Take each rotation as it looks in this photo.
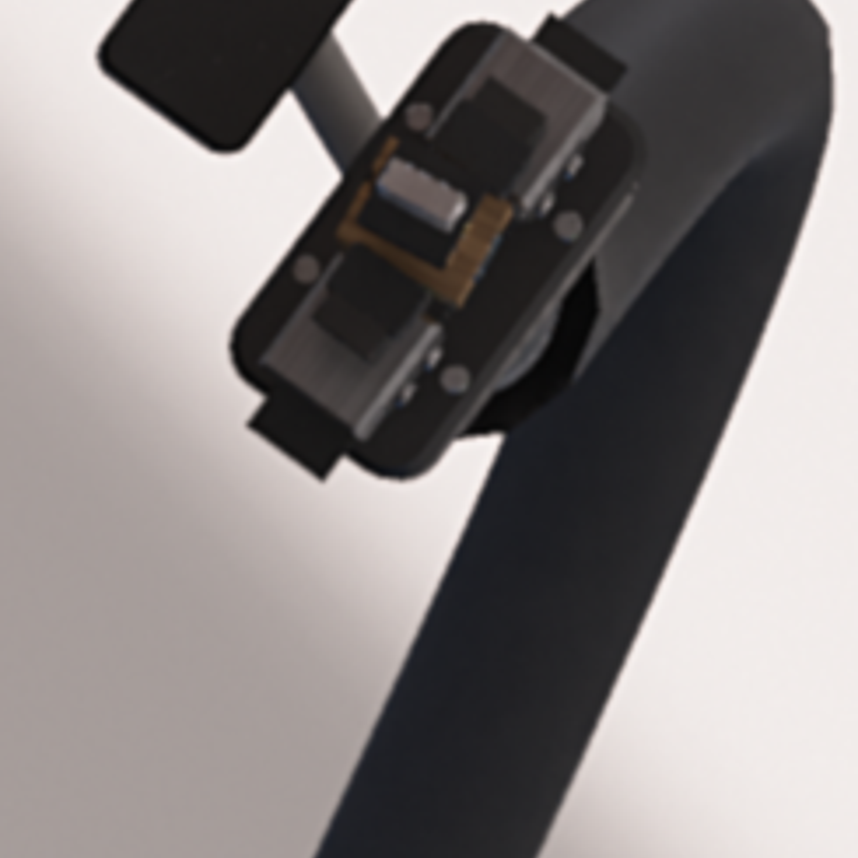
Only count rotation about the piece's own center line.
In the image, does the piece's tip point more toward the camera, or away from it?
toward
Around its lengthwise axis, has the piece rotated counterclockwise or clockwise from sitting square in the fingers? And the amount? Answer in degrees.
counterclockwise, 7°
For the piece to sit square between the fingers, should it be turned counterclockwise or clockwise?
clockwise
